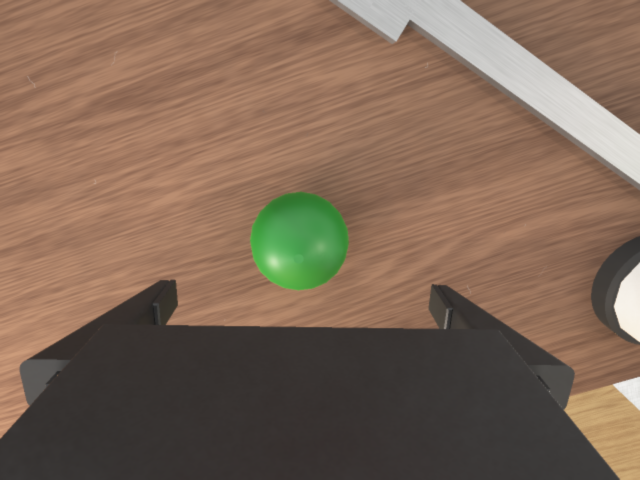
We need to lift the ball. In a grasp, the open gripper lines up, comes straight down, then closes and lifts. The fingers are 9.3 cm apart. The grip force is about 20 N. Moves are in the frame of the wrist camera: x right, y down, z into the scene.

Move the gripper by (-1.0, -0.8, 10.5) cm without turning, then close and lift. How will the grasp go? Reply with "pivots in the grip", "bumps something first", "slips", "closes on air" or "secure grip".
slips

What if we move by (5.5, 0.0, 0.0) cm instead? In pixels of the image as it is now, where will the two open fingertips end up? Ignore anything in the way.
(326, 292) and (576, 296)

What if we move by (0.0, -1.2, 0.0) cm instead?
(177, 260) and (429, 265)
